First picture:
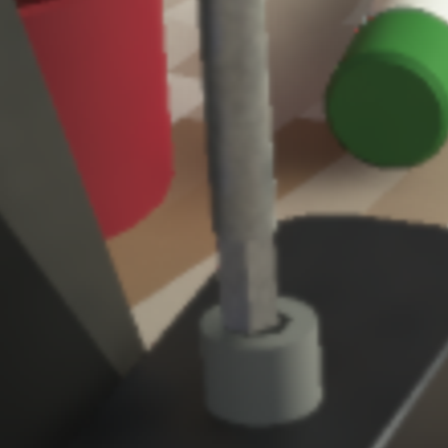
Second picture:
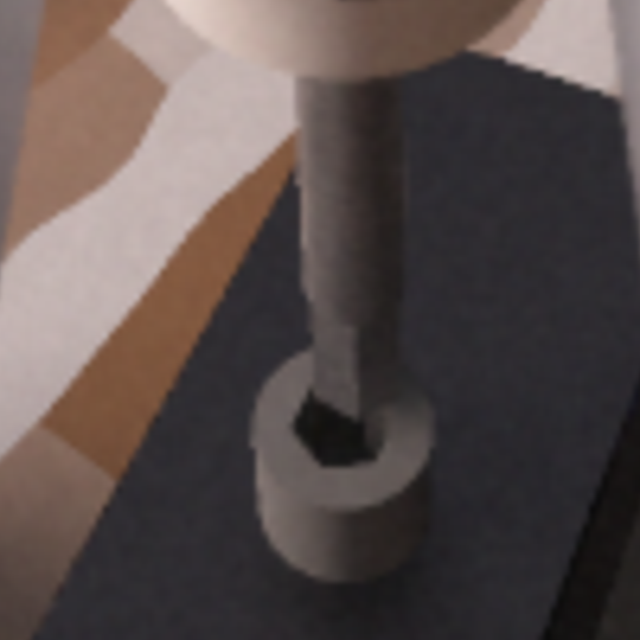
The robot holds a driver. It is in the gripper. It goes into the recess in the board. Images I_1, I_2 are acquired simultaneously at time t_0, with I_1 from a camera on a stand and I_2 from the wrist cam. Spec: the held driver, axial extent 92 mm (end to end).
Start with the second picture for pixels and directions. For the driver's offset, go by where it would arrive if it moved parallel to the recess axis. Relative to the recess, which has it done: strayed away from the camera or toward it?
away
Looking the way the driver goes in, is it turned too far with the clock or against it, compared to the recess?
Against it
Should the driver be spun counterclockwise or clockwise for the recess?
Clockwise
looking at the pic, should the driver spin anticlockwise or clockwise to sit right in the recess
clockwise
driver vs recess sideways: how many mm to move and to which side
1.0 mm, left
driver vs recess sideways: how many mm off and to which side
1.0 mm, right
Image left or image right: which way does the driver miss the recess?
Image right
